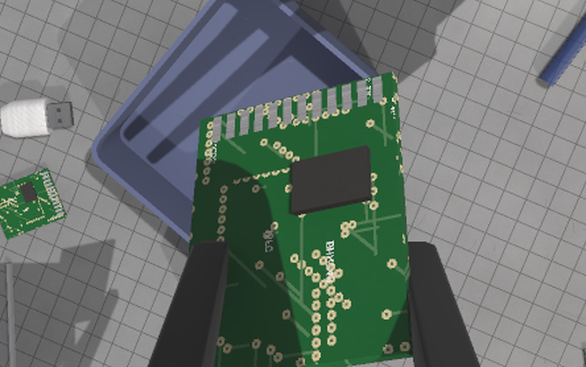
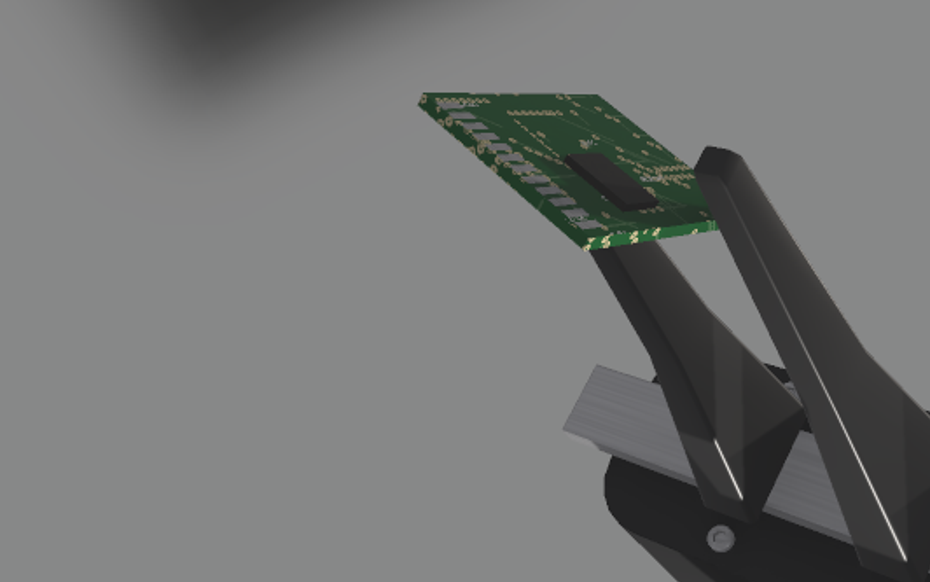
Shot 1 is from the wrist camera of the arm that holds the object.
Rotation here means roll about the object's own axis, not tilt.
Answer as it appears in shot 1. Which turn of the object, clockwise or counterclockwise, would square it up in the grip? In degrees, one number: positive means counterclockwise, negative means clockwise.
-25
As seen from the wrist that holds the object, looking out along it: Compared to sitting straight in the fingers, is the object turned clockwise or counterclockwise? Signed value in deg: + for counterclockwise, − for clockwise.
+25
